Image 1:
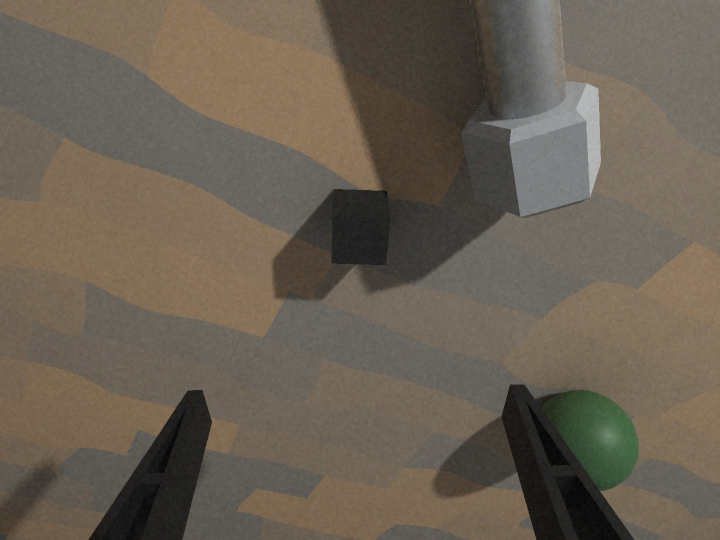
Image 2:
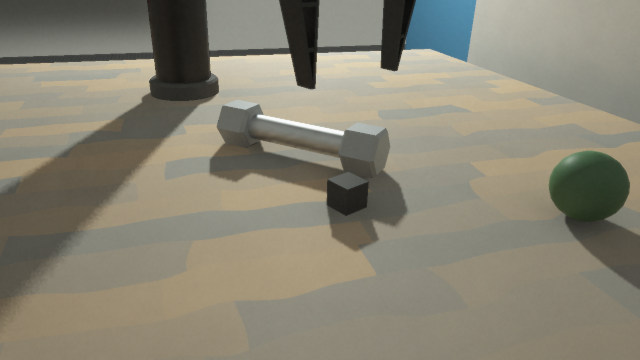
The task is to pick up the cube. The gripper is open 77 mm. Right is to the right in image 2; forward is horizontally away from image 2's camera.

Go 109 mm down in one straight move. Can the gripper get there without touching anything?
No.
